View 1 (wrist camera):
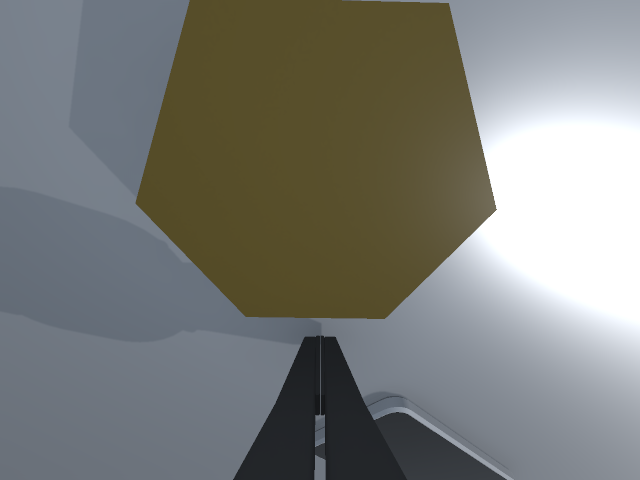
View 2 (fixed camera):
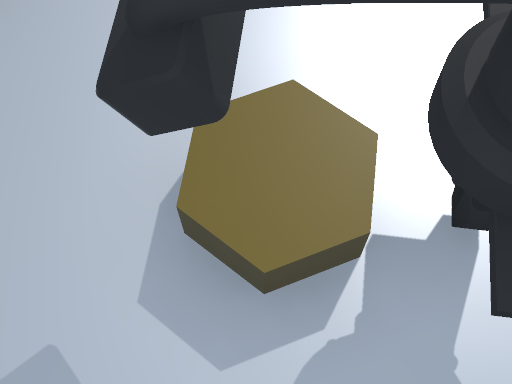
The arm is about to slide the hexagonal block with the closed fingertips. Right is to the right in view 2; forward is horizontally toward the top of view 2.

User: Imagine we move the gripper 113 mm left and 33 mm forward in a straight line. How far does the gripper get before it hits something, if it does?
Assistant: About 33 mm
